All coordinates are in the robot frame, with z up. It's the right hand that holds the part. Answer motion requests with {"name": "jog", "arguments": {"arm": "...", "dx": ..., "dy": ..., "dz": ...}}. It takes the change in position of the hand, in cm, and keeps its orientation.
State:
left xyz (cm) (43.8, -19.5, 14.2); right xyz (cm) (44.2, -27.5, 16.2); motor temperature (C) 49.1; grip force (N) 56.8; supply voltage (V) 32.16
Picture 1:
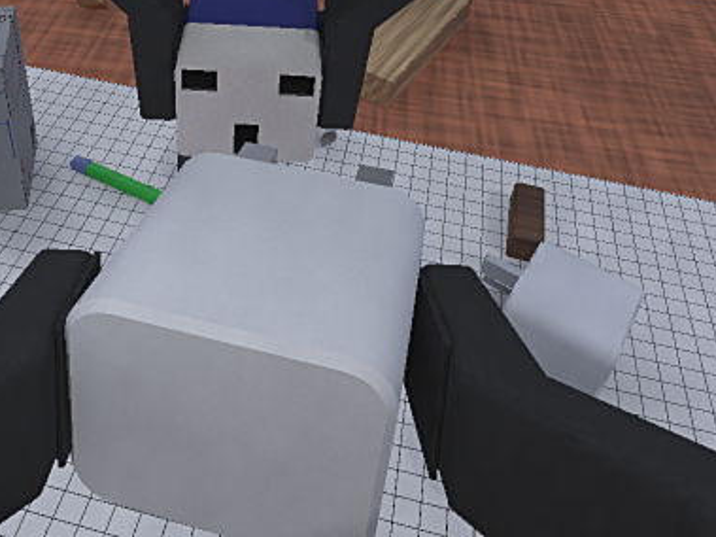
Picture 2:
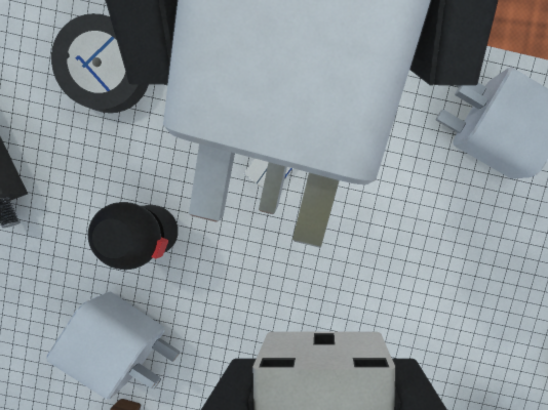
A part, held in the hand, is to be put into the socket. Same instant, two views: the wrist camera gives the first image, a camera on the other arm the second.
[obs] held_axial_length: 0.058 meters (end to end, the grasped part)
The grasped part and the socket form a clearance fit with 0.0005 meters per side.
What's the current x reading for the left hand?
43.8 cm
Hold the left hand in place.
{"name": "jog", "arguments": {"arm": "left", "dx": 0.0, "dy": 0.0, "dz": 0.0}}
